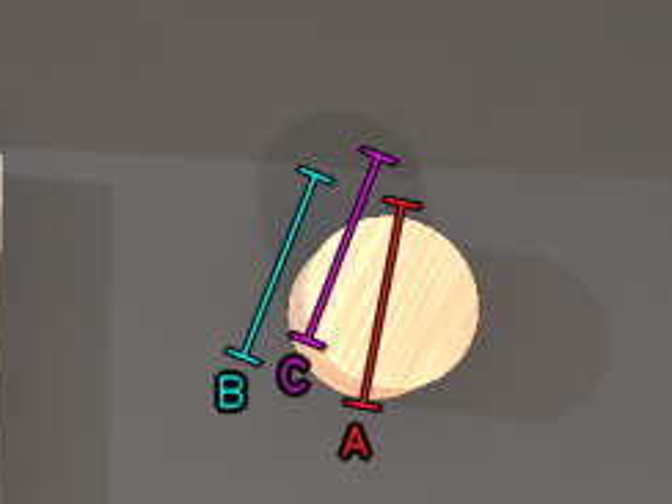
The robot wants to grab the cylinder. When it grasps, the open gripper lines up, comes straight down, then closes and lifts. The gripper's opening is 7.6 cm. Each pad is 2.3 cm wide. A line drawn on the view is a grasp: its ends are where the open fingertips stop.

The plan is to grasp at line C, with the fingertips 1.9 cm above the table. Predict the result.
A finger hits the cylinder on the way in.
